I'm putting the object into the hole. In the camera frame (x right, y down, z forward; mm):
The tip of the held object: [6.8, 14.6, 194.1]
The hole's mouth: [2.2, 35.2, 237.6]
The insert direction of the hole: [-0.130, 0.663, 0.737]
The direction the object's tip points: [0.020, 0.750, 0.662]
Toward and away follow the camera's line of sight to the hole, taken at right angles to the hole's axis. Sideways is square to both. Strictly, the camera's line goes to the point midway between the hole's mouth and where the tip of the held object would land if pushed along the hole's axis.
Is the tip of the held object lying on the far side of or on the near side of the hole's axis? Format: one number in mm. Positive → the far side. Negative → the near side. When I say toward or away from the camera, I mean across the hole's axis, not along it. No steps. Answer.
-13.8
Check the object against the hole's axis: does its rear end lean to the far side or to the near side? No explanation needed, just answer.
far side
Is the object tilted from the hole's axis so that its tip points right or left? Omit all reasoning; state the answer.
right
